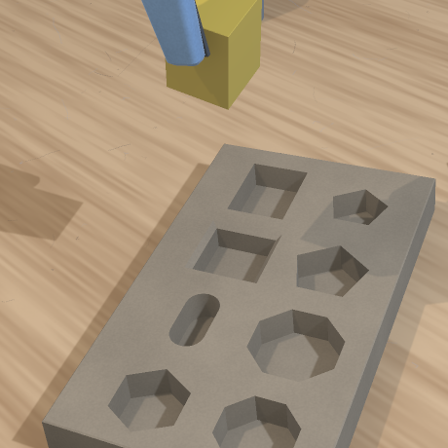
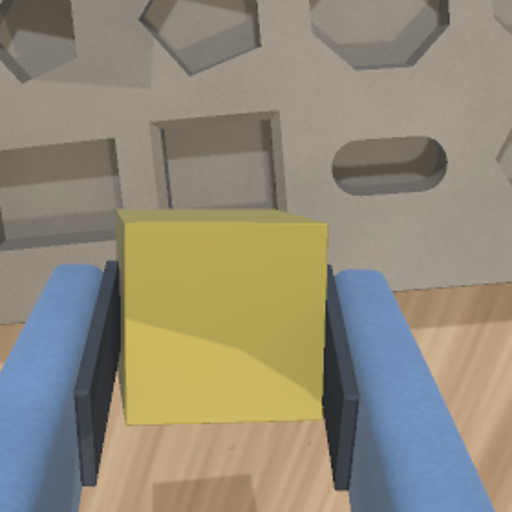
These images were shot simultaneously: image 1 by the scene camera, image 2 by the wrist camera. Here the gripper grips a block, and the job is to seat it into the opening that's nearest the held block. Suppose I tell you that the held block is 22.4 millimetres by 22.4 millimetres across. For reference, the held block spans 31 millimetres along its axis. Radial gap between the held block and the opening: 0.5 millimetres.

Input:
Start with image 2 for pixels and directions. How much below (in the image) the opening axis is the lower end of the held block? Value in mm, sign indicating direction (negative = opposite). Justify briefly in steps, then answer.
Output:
Leading end at (196, 288), opening at (220, 179)
Gap along the axis ≈ 72.7 mm
Pushed straight in, it lands at (212, 186)
Its miss has a component of 7.4 px down in the image
Scale that way ≈ 4.62 px/mm
Offset = 7.4 / 4.62 = 1.6 mm
Answer: 1.6

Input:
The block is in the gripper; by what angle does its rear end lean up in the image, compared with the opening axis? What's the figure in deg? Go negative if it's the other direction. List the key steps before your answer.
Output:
Leading end at (196, 288)
30 mm back along its center line: (225, 323)
If it were straight, that would be at (183, 368)
The difference has a component of 43.1 px up in the image
At about 8.4 px/mm, that's 43.1 / 8.4 = 5.1 mm
Its rear end leans asin(5.1 / 30) = 10° that way, so its leading end points down in the image
Answer: 10

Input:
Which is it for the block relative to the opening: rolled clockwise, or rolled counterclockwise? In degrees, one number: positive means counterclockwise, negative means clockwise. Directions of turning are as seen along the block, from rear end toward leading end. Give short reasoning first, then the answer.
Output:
Across its leading end, its midline runs from (116, 289) to (274, 288)
Matched to the opening, that would run from (116, 298) to (273, 279)
So it's rolled about 7° clockwise
Answer: -7
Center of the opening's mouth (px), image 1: (234, 250)
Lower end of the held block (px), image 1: (213, 76)
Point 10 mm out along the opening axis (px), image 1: (231, 229)
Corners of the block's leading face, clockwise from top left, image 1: (200, 45), (259, 66), (228, 110), (166, 87)
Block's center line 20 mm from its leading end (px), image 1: (213, 31)
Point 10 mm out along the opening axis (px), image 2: (218, 188)
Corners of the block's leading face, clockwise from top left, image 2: (116, 209), (275, 209), (272, 365), (117, 368)
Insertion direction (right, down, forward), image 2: [0.01, -0.34, 0.94]
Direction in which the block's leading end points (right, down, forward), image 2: [-0.15, -0.17, 0.97]
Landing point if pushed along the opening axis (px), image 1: (232, 246)

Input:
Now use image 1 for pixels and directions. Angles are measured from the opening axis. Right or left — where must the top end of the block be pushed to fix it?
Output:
It must be pushed to the left.

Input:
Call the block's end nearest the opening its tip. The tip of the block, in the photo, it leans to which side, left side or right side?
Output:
left
